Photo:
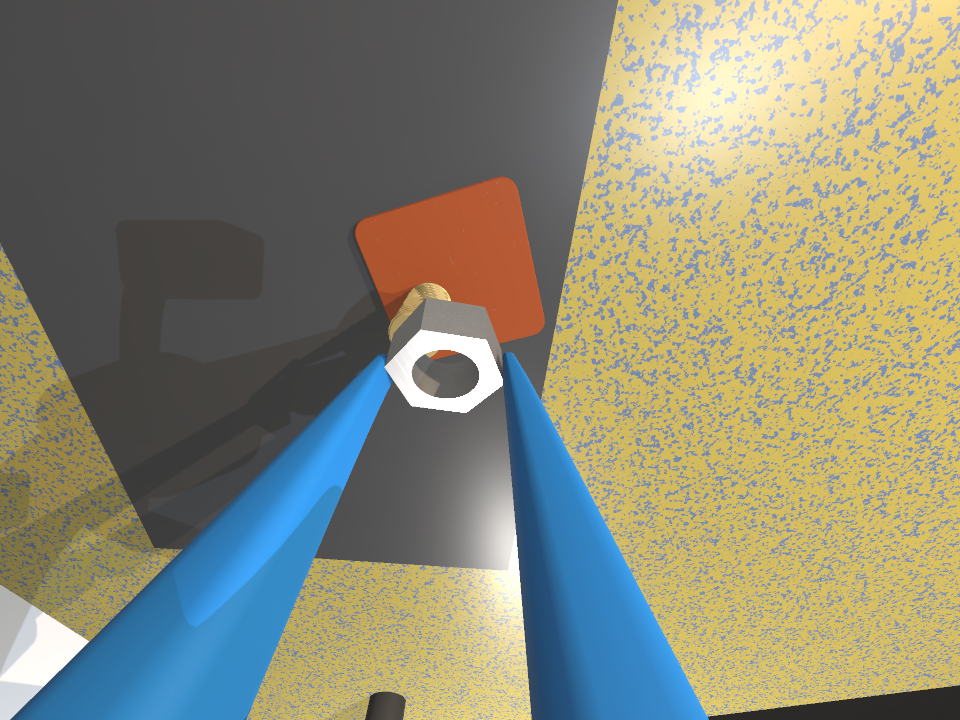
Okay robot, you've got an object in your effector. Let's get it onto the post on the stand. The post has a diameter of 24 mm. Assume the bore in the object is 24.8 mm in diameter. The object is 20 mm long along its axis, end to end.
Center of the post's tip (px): [415, 336]
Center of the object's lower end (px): [448, 341]
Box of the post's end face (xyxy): [390, 312, 441, 359]
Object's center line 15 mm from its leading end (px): [446, 365]
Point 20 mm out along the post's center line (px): [406, 357]
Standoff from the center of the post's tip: 5 mm
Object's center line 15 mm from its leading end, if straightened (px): [445, 357]
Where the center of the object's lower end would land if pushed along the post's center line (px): [449, 335]
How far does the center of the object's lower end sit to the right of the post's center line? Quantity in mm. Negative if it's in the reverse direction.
14
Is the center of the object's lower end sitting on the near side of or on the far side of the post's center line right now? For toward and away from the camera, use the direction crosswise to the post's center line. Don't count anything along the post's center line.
Near side
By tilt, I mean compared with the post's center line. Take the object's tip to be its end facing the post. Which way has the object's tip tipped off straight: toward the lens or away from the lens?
Toward the lens, by 13°.
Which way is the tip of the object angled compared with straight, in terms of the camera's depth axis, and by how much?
Toward the camera, 13°
